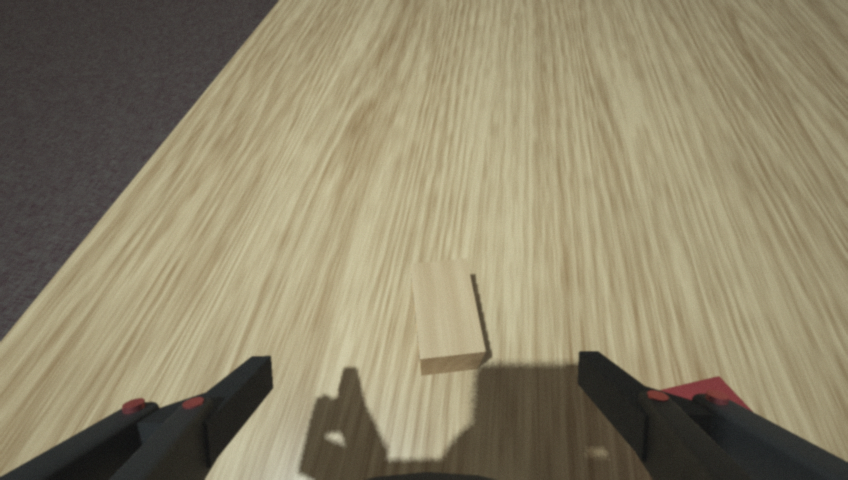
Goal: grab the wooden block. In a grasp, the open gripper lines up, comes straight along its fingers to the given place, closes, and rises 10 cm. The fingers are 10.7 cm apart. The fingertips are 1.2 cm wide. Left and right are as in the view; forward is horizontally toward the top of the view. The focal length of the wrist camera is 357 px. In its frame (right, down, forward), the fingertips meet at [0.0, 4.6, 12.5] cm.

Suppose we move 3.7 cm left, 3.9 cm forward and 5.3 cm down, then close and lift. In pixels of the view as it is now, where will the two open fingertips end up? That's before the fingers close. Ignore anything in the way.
[255, 320] and [455, 318]

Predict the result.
A finger hits the wooden block on the way in.

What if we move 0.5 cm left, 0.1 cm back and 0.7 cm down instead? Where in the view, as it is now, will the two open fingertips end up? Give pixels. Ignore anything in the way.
[265, 381] and [558, 376]

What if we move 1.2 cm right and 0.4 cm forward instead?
[309, 361] and [610, 356]

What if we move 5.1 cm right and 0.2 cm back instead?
[417, 377] and [725, 372]

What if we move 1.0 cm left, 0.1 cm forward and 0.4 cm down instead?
[249, 372] and [546, 368]

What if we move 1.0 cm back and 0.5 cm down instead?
[270, 407] and [579, 403]

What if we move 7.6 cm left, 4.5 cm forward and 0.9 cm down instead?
[131, 272] and [373, 269]

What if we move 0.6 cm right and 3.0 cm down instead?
[313, 389] and [568, 385]

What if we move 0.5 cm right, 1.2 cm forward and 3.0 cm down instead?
[314, 359] and [558, 355]
